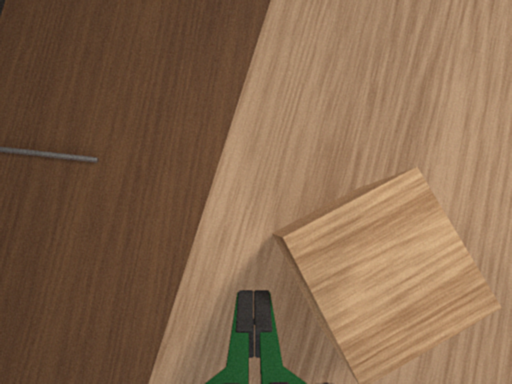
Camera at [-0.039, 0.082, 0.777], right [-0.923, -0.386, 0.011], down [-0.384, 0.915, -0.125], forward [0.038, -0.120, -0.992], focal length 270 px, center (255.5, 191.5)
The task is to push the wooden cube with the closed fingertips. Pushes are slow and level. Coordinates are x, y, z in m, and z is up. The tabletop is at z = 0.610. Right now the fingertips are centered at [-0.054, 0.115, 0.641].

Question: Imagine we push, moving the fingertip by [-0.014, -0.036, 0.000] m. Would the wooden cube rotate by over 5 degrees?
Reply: Yes.

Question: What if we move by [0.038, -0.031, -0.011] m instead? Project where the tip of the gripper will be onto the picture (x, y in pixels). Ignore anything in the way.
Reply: [212, 214]
